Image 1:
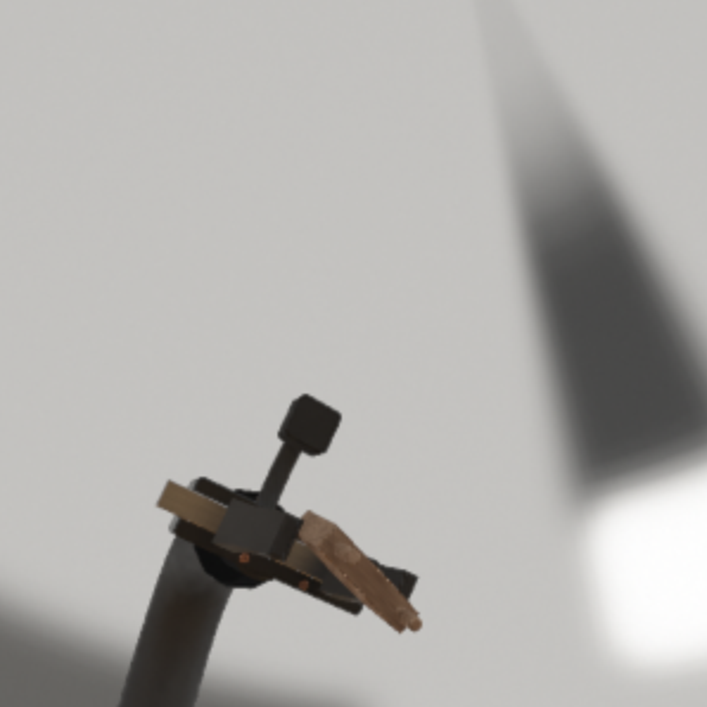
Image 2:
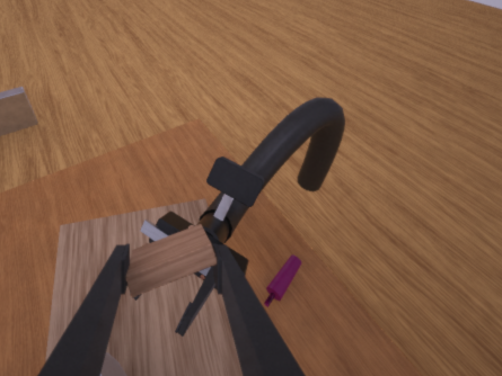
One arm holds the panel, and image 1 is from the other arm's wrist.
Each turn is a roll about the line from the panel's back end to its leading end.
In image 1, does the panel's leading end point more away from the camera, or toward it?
Toward

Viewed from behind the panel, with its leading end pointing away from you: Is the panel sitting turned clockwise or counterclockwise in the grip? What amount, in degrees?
Counterclockwise, 20°

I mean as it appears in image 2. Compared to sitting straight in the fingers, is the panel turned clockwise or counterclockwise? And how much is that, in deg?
Counterclockwise, 20°

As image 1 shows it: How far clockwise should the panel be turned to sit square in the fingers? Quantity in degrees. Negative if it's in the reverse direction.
-20

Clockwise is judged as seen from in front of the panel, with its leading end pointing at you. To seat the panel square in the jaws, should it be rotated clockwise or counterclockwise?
Counterclockwise
